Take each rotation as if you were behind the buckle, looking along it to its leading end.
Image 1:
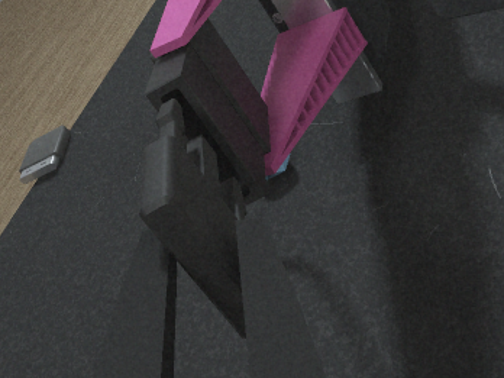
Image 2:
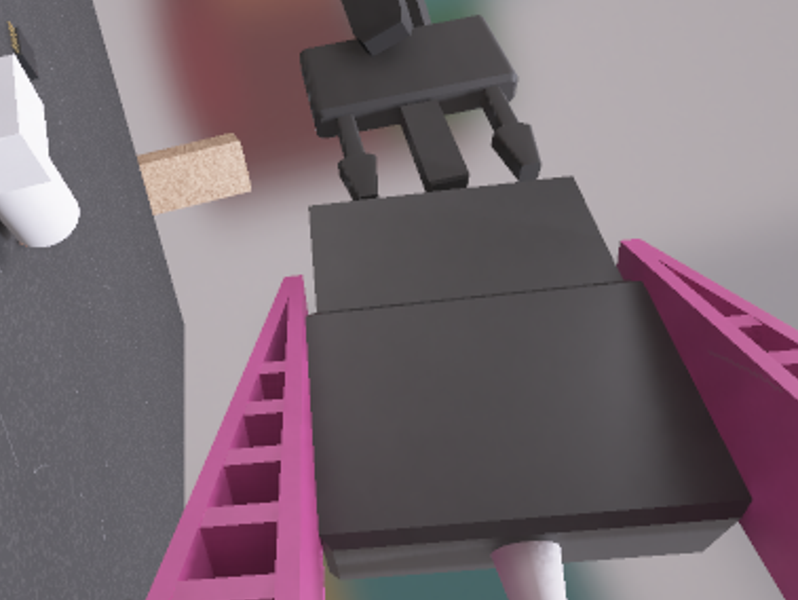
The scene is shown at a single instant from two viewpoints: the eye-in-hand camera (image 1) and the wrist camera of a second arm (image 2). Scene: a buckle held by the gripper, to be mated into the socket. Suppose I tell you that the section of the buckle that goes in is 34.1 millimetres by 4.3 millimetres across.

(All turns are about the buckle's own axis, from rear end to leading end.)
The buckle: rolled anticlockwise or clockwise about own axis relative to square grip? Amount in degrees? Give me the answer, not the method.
anticlockwise, 26°
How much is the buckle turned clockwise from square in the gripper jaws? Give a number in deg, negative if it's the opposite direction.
-26
